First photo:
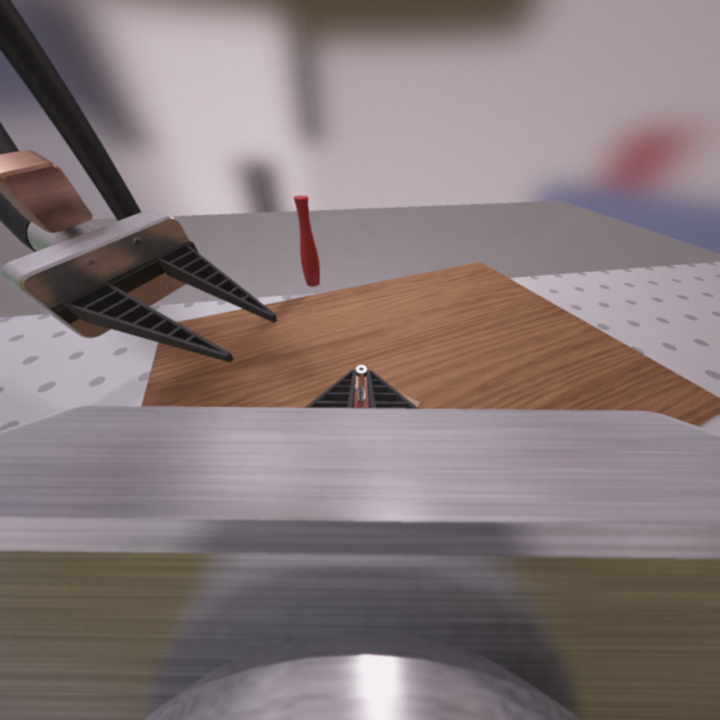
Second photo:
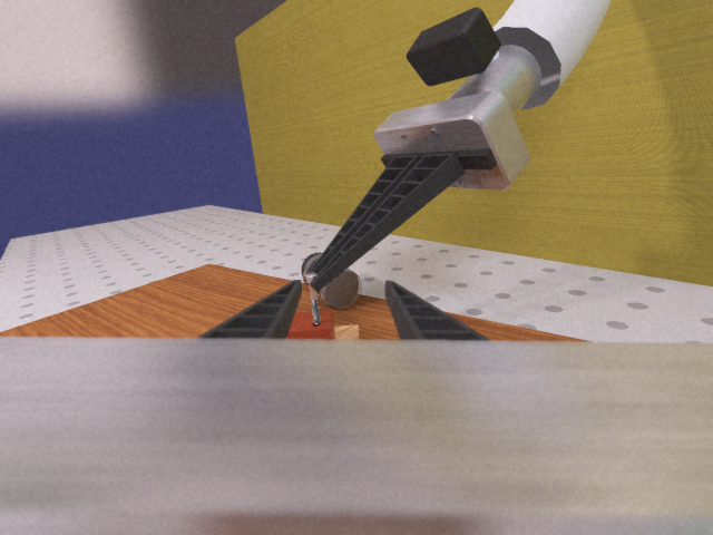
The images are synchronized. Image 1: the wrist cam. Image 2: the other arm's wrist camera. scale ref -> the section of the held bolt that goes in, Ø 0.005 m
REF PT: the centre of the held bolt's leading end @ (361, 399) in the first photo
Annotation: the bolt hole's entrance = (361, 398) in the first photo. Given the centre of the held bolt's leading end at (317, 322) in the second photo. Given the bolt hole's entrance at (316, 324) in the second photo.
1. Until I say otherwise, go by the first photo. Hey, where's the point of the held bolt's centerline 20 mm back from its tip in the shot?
(361, 382)

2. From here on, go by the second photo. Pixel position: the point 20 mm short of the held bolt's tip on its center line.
(313, 295)

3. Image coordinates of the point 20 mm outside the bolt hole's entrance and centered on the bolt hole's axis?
(312, 297)

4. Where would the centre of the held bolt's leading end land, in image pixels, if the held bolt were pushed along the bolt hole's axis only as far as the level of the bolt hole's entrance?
(317, 323)

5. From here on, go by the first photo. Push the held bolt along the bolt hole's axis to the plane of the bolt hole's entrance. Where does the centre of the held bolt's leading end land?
(361, 399)
